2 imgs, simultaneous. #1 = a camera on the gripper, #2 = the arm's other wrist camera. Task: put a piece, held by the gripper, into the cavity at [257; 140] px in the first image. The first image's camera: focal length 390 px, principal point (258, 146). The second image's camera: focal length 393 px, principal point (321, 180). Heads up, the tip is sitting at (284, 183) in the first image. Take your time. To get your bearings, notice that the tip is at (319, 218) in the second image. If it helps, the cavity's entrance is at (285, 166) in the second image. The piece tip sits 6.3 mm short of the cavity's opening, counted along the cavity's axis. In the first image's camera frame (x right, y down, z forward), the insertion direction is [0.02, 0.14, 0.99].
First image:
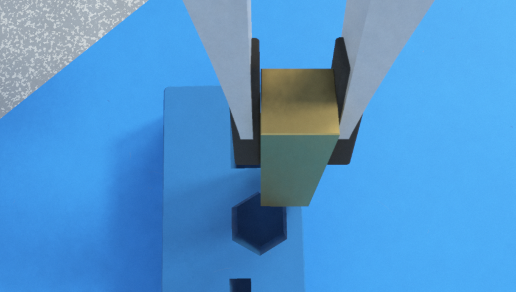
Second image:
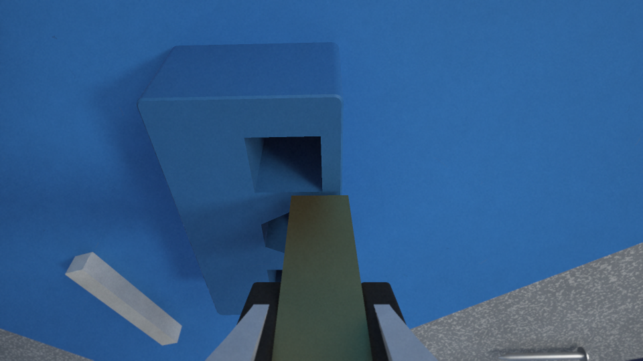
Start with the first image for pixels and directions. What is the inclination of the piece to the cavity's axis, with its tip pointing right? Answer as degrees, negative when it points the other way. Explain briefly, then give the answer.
Tip at (284, 183)
50 mm back along its center line: (292, 134)
If it were straight, that would be at (292, 176)
The difference has a component of 1.7 px right
At about 3.28 px/mm, that's 1.7 / 3.28 = 0.5 mm
Its rear end leans asin(0.5 / 50) = 1° that way, so its tip points left
Answer: -1

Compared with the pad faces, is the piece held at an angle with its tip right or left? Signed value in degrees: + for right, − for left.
-1

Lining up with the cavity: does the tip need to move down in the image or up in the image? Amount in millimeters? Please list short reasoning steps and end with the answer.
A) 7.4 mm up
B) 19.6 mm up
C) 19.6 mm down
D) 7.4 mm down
Tip at (284, 183), cavity at (257, 140)
Gap along the axis ≈ 6.3 mm
Pushed straight in, it lands at (283, 184)
Its miss has a component of 43.6 px down in the image
Scale that way ≈ 2.23 px/mm
Offset = 43.6 / 2.23 = 19.6 mm
Answer: B

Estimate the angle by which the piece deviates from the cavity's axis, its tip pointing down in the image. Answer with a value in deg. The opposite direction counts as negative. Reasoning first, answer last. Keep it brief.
Tip at (284, 183)
50 mm back along its center line: (292, 134)
If it were straight, that would be at (292, 176)
The difference has a component of 42.7 px up in the image
At about 3.25 px/mm, that's 42.7 / 3.25 = 13.1 mm
Its rear end leans asin(13.1 / 50) = 15° that way, so its tip points down in the image
Answer: 15

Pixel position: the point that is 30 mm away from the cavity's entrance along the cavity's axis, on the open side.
(255, 128)

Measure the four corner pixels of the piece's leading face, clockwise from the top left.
(260, 162), (306, 162), (308, 206), (260, 206)

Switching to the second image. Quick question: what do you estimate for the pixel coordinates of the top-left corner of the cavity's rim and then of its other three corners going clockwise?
(244, 137), (320, 136), (322, 191), (254, 192)

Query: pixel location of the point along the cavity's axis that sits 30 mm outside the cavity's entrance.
(278, 234)

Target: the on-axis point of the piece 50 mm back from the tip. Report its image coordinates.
(321, 328)

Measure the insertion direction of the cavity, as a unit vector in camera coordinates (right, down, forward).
[0.00, -0.67, 0.74]

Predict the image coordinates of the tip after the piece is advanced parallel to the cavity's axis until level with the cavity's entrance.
(319, 206)
